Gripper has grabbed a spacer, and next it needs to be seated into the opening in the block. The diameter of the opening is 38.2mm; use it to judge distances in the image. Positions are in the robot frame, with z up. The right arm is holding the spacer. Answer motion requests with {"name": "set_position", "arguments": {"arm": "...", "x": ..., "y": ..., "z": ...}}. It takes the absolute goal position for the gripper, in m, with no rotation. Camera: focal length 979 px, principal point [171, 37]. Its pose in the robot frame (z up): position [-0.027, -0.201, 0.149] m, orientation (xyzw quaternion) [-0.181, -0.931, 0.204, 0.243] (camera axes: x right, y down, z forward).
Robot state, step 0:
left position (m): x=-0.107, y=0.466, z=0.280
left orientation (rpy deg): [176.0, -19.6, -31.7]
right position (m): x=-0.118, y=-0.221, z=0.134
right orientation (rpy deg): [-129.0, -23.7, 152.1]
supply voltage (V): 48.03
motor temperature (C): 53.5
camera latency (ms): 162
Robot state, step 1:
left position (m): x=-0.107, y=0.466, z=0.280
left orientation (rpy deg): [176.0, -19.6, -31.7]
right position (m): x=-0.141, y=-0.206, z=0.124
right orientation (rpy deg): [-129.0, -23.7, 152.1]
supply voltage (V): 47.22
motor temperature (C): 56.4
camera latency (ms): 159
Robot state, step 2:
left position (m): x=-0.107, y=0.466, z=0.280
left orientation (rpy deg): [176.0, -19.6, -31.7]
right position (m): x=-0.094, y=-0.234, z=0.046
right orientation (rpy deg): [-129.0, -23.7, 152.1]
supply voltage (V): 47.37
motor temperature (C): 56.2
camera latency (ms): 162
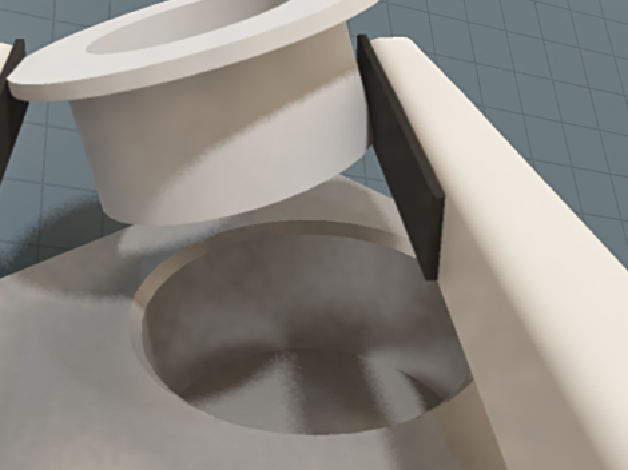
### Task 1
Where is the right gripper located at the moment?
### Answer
x=-0.094, y=-0.234, z=0.046

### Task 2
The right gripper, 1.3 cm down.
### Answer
{"name": "set_position", "arguments": {"arm": "right", "x": -0.094, "y": -0.234, "z": 0.033}}

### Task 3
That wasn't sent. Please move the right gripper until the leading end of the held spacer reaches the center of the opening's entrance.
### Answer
{"name": "set_position", "arguments": {"arm": "right", "x": -0.092, "y": -0.215, "z": 0.049}}

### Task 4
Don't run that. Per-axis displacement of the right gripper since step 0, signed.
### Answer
x=0.024, y=-0.013, z=-0.088
